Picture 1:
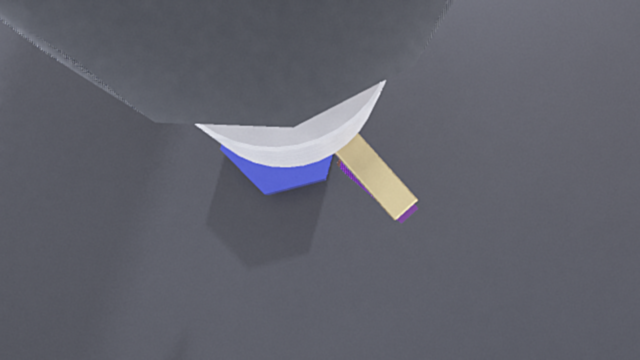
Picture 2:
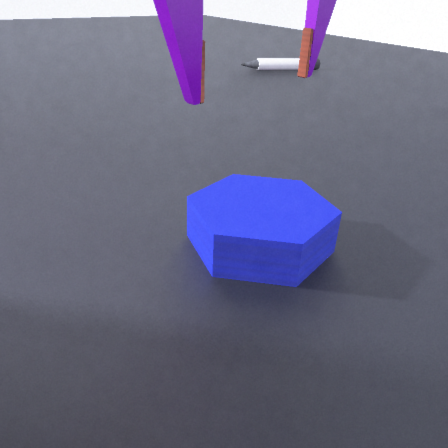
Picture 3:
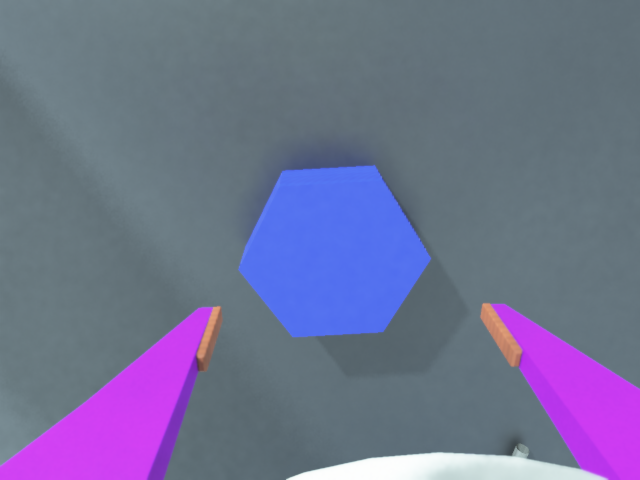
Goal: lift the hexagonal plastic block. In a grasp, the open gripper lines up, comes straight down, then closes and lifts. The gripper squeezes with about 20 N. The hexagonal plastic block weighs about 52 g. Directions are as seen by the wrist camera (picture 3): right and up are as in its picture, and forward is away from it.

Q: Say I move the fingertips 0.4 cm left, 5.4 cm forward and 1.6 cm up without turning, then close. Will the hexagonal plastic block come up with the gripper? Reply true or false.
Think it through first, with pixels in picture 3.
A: Open fingertips: (242, 245) and (418, 244)
Their height above the table: 1.1 cm
Way in: a finger hits the hexagonal plastic block at (425, 250).
Answer: false

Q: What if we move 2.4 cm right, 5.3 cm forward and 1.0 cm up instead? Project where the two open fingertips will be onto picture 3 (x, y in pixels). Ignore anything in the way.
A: (320, 261) and (498, 259)

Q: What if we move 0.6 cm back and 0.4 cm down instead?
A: (215, 334) and (488, 330)
